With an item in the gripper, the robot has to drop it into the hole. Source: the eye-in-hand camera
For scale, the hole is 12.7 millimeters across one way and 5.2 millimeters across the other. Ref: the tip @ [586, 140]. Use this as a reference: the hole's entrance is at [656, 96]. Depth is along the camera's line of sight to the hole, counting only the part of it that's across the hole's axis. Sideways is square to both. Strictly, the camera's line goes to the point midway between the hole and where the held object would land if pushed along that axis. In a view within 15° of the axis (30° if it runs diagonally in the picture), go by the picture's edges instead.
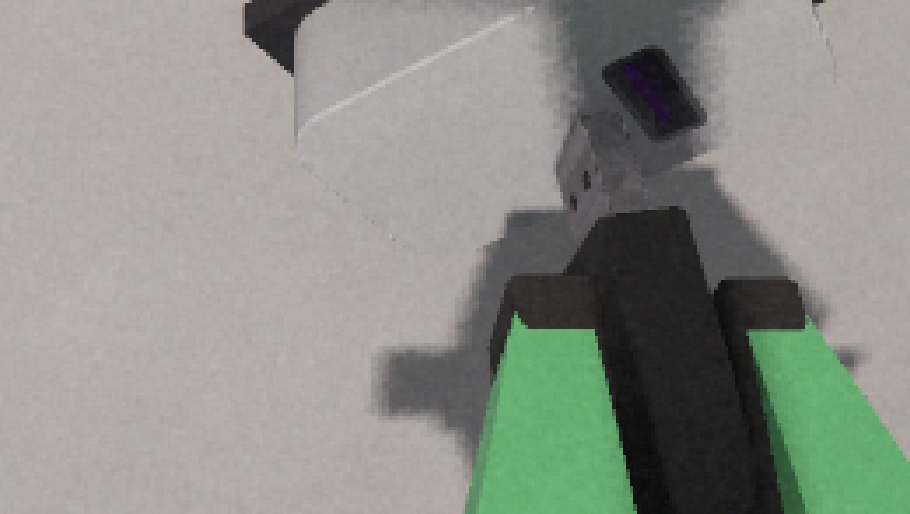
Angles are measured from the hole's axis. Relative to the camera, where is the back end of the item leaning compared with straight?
Away from the camera
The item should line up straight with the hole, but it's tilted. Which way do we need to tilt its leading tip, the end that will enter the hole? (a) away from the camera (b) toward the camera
a
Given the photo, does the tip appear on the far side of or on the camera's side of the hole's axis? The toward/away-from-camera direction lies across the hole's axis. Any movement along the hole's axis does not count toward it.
far side
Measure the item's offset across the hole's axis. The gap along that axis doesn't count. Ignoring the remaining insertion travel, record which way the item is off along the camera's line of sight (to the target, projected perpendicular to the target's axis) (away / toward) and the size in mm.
Away, 3 mm
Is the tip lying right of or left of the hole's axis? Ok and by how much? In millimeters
left, 8 mm
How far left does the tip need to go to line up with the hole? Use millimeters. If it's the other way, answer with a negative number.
-8
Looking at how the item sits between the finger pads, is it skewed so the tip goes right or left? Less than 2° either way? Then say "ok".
left
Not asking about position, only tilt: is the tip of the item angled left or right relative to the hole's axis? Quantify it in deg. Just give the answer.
left, 4°
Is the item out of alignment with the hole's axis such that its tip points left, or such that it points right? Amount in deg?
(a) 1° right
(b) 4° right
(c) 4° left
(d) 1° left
c
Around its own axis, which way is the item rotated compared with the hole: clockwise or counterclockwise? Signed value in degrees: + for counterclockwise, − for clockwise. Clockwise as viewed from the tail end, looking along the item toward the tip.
-39
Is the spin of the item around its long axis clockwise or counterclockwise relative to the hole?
clockwise
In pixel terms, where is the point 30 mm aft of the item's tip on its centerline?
[661, 415]
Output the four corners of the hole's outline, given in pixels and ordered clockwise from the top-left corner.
[607, 71], [653, 50], [701, 120], [658, 138]
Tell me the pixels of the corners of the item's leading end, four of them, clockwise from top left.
[580, 115], [621, 110], [591, 163], [553, 168]
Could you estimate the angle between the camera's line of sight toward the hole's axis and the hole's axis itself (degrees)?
49°
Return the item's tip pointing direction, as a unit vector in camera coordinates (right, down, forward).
[-0.17, -0.94, 0.29]
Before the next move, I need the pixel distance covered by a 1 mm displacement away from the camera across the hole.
6.3
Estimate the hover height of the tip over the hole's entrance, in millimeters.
2 mm
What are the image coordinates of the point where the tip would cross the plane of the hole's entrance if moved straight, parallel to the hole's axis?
[583, 128]
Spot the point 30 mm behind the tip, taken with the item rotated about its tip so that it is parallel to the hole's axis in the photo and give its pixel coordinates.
[632, 394]
